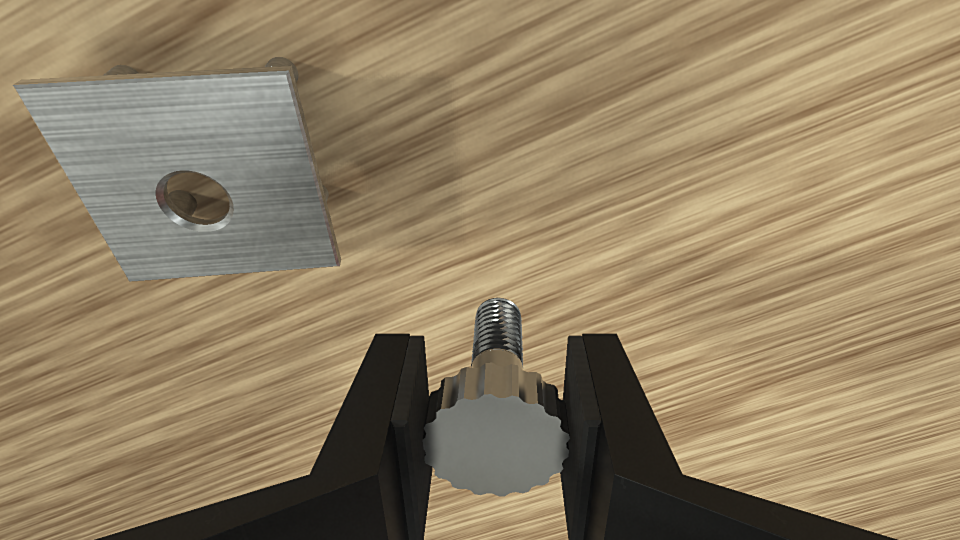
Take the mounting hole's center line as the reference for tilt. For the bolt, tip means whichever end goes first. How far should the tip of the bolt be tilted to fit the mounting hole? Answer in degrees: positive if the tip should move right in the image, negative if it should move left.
-8°

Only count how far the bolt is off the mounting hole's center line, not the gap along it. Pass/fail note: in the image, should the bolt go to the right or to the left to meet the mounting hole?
To the left

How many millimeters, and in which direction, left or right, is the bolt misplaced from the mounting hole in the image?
50 mm, right

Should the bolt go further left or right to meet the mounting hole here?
left

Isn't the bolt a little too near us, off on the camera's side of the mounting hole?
No

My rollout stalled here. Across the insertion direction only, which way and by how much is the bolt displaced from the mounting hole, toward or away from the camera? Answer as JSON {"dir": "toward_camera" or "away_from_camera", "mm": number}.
{"dir": "away_from_camera", "mm": 7}

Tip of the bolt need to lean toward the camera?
Yes
